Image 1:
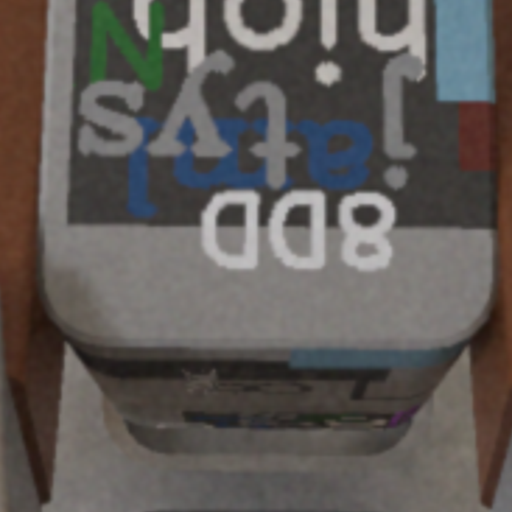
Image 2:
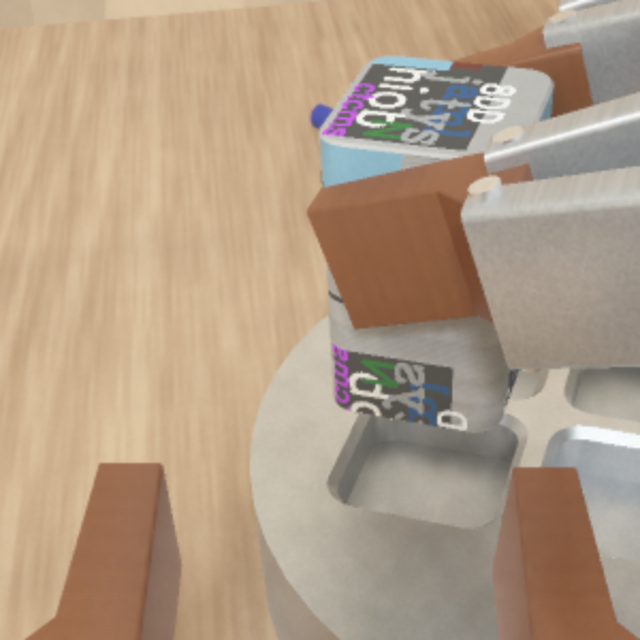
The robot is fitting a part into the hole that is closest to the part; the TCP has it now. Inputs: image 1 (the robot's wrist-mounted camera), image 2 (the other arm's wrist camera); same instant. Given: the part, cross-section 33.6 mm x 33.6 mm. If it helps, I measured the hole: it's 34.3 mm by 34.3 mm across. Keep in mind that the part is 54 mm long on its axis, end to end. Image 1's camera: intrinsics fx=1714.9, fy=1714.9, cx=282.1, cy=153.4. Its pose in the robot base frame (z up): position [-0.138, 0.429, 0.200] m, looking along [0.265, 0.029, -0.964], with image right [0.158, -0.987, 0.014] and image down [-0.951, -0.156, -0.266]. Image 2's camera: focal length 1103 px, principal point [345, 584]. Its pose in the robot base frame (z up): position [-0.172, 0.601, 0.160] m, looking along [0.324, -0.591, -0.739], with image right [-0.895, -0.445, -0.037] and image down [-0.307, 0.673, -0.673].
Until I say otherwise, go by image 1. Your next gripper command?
It's lined up and straight, so slide it straight in.
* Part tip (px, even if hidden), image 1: [268, 267]
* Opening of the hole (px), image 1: [268, 305]
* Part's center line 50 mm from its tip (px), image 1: [269, 136]
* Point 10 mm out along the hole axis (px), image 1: [269, 289]
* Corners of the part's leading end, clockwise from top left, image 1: [117, 117], [421, 120], [425, 425], [107, 422]
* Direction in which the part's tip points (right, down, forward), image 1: [-0.01, 0.26, 0.96]
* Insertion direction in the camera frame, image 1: [-0.01, 0.27, 0.96]
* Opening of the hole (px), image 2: [429, 457]
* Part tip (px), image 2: [432, 371]
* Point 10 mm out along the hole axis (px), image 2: [430, 421]
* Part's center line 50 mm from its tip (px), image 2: [438, 128]
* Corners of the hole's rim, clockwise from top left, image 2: [376, 396], [523, 421], [489, 526], [329, 495]
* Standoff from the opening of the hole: 0.0228 m
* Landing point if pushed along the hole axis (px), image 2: [429, 458]
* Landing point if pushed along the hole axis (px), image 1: [267, 306]
